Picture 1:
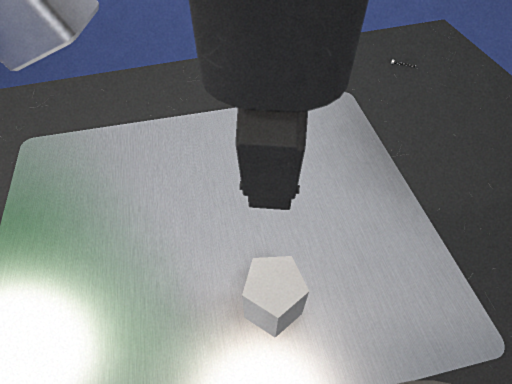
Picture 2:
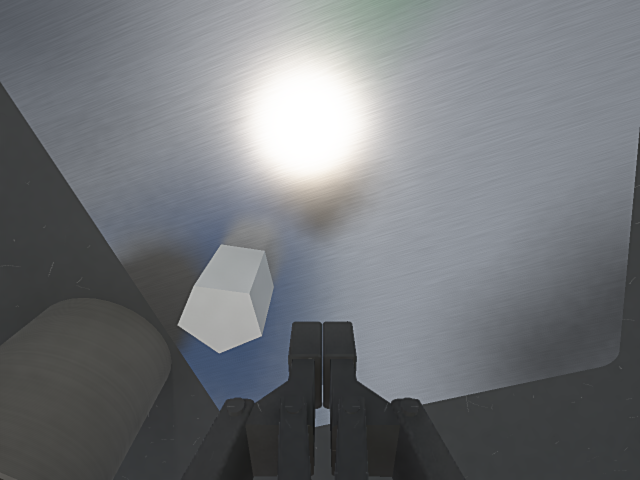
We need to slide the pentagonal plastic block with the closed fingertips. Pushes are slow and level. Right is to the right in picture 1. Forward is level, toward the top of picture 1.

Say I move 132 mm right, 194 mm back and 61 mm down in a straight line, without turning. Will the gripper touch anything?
Yes
